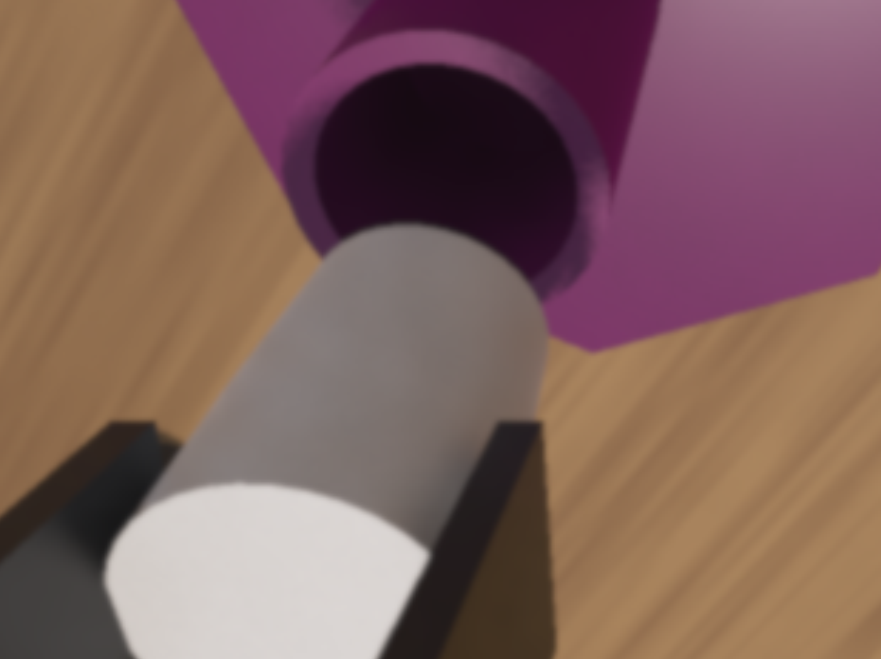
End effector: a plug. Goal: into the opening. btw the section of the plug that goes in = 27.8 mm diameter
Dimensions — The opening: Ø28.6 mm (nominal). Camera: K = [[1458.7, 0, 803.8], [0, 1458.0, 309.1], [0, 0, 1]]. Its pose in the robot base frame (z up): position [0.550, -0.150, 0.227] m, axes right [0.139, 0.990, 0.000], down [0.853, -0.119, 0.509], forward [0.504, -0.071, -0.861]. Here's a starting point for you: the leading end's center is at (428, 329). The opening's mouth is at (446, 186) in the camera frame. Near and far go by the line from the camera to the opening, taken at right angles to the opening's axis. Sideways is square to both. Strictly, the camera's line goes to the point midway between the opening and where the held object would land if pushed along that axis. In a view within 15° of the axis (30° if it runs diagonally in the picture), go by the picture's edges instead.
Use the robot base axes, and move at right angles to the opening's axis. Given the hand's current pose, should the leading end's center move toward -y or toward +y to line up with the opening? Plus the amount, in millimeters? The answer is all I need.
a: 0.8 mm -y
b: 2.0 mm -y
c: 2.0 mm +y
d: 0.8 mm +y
d
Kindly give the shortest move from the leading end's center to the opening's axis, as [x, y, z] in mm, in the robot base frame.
[-8.5, 0.8, 0.0]
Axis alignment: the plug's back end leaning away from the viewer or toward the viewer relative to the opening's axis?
Away
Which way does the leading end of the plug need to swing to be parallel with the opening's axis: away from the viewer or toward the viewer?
Away
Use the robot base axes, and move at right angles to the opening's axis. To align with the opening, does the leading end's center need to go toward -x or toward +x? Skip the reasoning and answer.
-x
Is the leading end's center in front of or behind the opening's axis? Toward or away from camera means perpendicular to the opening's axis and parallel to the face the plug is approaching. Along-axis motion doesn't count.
Behind
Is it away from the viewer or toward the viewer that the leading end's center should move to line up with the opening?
Toward
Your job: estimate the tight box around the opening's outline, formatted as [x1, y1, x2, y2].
[313, 62, 577, 299]
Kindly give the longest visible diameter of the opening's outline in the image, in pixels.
271 px
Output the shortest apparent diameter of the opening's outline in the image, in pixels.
229 px
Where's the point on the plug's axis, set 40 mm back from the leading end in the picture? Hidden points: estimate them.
(296, 618)
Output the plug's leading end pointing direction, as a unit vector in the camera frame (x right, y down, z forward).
[0.05, -0.57, 0.82]
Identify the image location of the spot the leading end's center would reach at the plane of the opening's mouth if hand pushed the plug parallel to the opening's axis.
(460, 255)
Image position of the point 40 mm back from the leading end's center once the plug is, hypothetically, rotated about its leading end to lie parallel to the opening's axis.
(315, 593)
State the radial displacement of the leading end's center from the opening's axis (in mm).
8.5 mm
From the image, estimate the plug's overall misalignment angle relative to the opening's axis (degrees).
5°
